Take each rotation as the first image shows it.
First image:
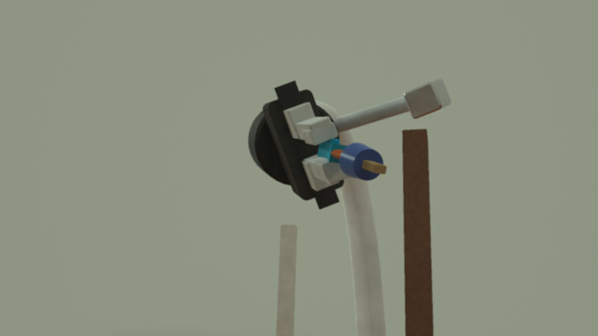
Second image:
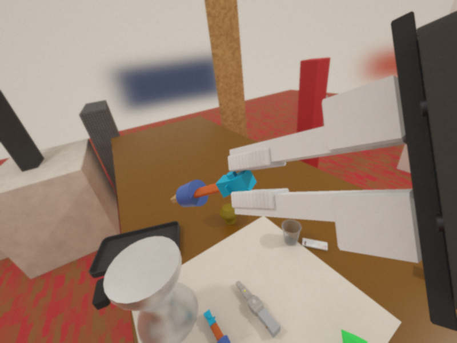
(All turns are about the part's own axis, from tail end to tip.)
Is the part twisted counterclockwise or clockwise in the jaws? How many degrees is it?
Clockwise, 29.5°
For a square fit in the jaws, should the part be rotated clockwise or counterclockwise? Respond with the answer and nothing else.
Counterclockwise
